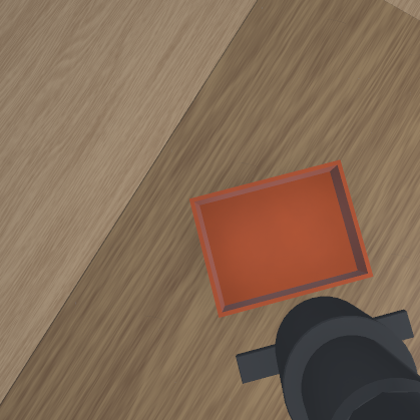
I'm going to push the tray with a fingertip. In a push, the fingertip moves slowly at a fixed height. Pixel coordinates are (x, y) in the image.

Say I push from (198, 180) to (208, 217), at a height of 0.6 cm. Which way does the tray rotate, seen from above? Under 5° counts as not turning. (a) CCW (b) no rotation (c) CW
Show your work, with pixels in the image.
In the image, it goes mostly down.
The center of mass is at (278, 237).
The push's line passes left of the center of mass.
Pushing down, left of the center of mass, turns it counterclockwise.
Answer: a
